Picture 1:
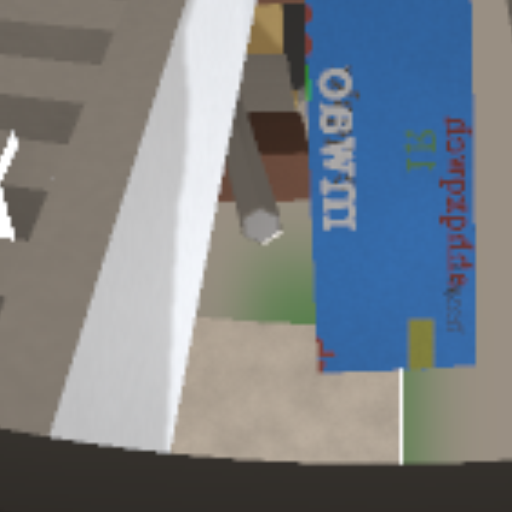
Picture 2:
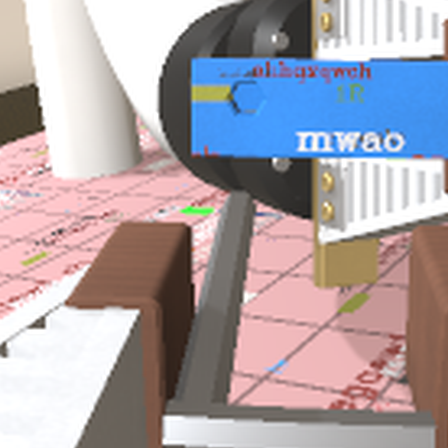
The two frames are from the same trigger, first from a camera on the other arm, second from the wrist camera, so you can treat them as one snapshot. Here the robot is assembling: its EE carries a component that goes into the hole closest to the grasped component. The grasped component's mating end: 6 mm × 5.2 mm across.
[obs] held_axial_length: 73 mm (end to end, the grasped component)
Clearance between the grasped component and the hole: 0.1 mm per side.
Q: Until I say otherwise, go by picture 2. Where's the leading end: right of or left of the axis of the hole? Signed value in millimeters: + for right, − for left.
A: -1

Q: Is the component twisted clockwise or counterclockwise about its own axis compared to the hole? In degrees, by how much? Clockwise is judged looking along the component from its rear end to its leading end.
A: clockwise, 2°

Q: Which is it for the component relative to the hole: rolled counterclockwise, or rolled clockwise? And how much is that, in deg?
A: clockwise, 2°

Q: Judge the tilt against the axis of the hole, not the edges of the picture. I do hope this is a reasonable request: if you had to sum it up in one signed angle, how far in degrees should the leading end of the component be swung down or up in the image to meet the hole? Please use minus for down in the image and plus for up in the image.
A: -9°

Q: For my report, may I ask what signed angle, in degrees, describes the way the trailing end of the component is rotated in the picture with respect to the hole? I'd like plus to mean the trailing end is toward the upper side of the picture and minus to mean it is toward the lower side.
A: -9°

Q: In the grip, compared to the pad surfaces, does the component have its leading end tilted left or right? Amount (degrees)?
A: 0°

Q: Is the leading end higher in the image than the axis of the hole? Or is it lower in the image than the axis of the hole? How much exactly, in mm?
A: lower, 18 mm

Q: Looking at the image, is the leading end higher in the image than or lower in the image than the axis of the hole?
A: lower
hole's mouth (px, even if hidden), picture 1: [401, 246]
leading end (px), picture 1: [261, 226]
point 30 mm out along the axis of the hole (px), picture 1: [387, 172]
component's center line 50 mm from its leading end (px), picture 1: [234, 126]
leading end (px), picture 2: [239, 205]
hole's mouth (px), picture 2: [246, 99]
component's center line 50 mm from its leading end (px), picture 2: [212, 341]
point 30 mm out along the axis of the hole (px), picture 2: [233, 113]
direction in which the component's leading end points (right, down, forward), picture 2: [0.00, -0.24, 0.97]
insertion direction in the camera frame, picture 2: [0.00, -0.09, 1.00]
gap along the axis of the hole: 9 mm
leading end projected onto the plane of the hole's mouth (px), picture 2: [243, 196]
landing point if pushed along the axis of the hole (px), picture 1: [257, 252]

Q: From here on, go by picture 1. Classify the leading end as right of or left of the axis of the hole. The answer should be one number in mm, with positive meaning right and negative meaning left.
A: -18

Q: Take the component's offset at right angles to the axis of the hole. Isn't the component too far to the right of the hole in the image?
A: No
